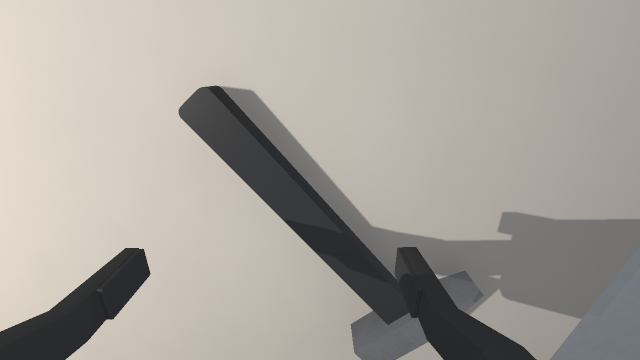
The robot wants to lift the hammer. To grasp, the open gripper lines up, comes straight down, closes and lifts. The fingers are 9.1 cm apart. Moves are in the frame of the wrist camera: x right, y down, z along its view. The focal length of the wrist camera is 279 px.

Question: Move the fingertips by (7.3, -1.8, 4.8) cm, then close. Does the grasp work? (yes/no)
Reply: no
